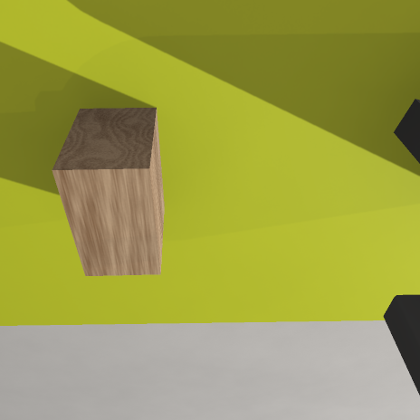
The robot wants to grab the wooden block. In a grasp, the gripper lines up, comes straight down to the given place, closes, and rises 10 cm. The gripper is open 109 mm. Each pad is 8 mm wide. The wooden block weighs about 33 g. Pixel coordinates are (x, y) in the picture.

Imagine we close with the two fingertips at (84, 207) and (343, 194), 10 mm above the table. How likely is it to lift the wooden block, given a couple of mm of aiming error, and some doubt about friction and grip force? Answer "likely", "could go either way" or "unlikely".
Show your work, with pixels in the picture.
Way in: clear.
The fingers overlap it by 31 mm from their tips.
They meet a corner or a slope.
That's too steep for friction to hold.
Answer: unlikely
